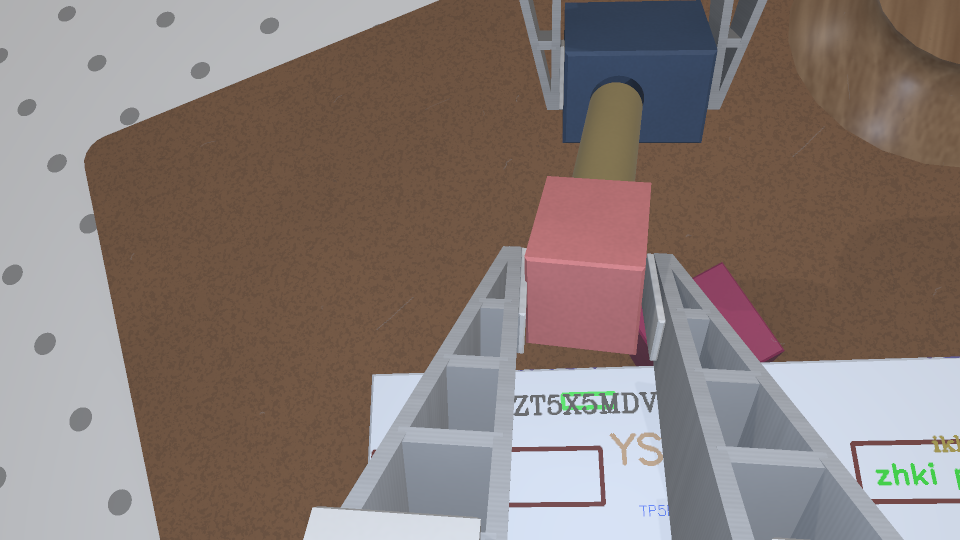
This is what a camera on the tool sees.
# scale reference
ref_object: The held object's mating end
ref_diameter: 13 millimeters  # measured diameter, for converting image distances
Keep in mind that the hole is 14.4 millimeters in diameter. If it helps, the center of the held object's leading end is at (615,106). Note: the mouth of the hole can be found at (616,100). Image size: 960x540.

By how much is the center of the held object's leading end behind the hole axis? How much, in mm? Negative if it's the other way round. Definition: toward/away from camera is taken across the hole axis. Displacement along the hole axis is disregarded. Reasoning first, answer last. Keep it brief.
Tip at (615,106), hole at (616,100)
Gap along the axis ≈ 13.8 mm
Pushed straight in, it lands at (613,79)
Its miss has a component of 21.4 px toward the viewer
Scale that way ≈ 3.4 px/mm
Offset = 21.4 / 3.4 = 6.3 mm
Answer: -6.3
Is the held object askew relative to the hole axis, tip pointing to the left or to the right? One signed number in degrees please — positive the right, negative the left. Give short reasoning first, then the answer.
Tip at (615,106)
50 mm back along its center line: (597,217)
If it were straight, that would be at (628,234)
The difference has a component of 29.4 px to the left
At about 5.18 px/mm, that's 29.4 / 5.18 = 5.7 mm
Its tail end leans asin(5.7 / 50) = 7° that way, so its tip points to the right
Answer: 7
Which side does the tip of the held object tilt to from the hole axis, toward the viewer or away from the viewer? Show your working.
Tip at (615,106)
50 mm back along its center line: (597,217)
If it were straight, that would be at (628,234)
The difference has a component of 18.3 px toward the viewer
At about 3.97 px/mm, that's 18.3 / 3.97 = 4.6 mm
Its tail end leans asin(4.6 / 50) = 5° that way, so its tip points away from the viewer
Answer: Away
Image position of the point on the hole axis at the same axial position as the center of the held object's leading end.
(619,127)
